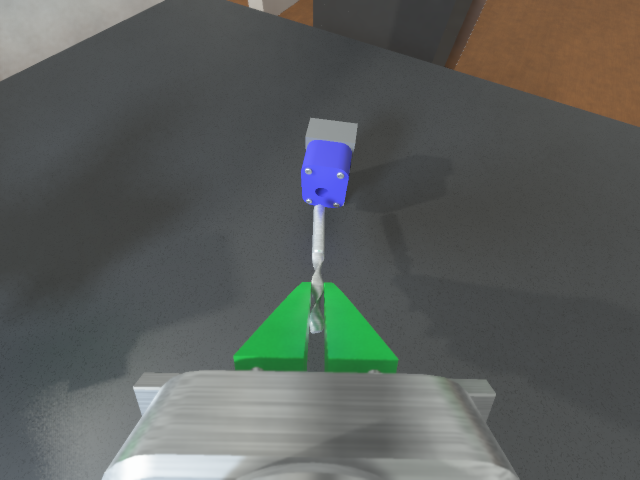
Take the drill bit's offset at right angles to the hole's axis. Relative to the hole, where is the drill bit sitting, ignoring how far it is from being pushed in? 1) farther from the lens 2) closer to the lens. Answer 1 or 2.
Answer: 1
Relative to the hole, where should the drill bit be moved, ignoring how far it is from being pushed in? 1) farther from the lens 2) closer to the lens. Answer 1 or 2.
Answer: 2
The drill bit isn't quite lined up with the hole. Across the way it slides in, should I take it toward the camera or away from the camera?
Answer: toward
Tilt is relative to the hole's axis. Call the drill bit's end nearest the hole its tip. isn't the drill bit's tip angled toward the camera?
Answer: no
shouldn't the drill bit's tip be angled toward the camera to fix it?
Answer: yes
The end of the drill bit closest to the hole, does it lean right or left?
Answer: It leans left.
